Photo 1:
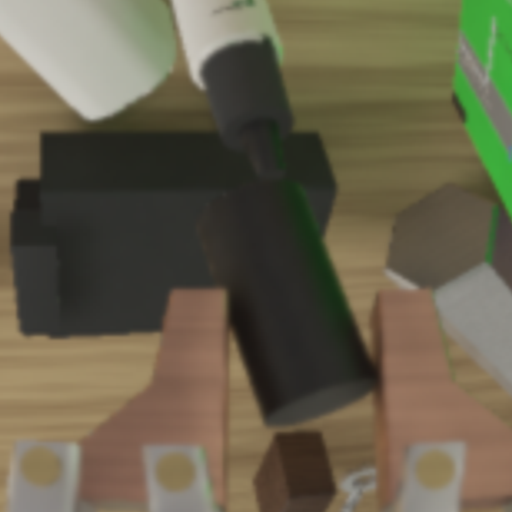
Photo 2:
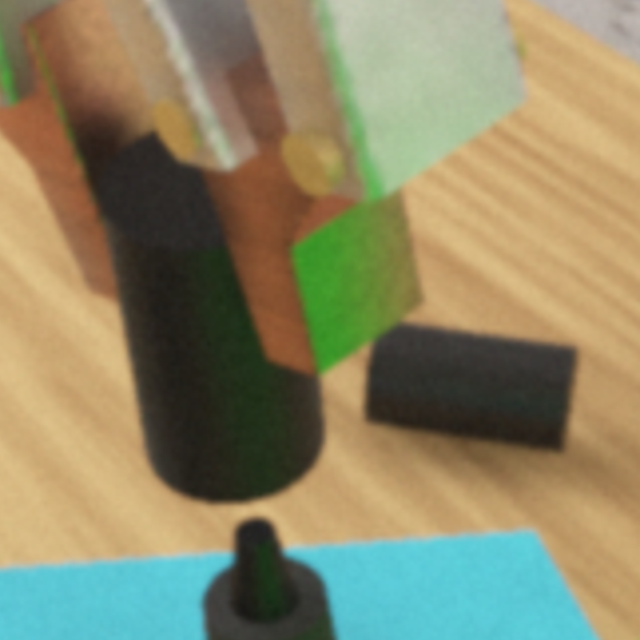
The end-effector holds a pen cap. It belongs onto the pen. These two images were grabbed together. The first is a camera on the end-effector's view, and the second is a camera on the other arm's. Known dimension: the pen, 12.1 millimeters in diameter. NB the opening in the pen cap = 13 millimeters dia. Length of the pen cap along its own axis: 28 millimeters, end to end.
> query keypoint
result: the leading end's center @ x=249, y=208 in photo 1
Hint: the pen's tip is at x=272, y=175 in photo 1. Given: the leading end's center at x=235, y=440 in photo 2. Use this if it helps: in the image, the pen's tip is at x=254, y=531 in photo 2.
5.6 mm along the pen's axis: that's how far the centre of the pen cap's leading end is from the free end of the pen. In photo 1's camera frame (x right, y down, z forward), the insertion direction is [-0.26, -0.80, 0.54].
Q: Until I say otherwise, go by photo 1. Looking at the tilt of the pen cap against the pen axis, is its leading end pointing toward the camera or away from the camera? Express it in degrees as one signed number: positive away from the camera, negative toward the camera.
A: -3

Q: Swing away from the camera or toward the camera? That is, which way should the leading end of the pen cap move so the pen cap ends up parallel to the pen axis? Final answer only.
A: away

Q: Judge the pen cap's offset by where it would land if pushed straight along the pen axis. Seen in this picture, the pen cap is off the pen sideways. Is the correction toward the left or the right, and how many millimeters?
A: Toward the right, 4.2 mm

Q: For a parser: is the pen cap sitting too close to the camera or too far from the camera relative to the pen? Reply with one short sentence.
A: It is too close to the camera.

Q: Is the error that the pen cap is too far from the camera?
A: No

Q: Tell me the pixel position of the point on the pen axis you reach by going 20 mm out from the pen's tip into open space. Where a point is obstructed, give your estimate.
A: x=312, y=304

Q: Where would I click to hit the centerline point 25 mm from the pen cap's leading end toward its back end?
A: x=313, y=380

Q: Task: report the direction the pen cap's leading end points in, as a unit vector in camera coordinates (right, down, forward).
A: [-0.32, -0.81, 0.49]

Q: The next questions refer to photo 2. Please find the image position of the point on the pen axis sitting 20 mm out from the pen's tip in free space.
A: x=227, y=346

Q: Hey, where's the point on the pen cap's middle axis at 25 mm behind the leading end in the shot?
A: x=203, y=215

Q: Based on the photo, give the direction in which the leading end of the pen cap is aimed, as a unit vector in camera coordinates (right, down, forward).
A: [0.12, 0.68, 0.72]

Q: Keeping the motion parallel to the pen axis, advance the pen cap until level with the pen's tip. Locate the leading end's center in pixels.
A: x=243, y=490

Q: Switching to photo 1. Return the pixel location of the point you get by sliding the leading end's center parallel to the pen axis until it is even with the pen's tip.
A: x=239, y=173

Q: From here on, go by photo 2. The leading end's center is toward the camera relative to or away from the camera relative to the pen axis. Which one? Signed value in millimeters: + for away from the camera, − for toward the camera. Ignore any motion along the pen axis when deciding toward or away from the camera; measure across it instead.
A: 5.3

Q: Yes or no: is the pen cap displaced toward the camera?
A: No

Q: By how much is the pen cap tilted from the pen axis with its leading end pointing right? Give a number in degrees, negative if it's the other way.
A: 0
